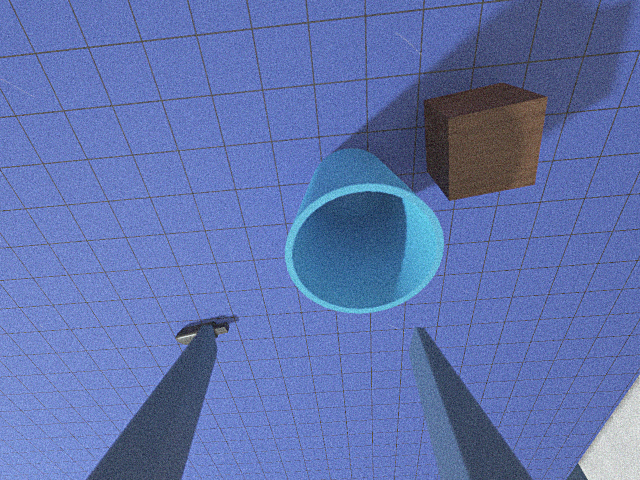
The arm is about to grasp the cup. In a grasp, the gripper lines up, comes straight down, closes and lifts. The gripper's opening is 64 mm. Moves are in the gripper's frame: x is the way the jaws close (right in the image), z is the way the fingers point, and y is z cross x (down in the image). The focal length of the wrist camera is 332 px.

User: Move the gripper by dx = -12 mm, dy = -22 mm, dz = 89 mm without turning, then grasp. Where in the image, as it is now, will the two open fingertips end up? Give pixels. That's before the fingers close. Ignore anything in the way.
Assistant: [230, 170] and [355, 172]

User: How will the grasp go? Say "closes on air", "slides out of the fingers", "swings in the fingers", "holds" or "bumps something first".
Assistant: bumps something first

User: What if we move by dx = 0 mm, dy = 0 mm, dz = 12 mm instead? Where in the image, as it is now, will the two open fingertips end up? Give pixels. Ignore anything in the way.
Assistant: [223, 310] and [403, 312]

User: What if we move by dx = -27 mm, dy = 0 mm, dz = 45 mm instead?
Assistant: [179, 254] and [325, 256]

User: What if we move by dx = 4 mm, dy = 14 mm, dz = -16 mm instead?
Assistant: [220, 409] and [427, 410]

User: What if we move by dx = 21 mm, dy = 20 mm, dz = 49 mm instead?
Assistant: [290, 285] and [422, 287]
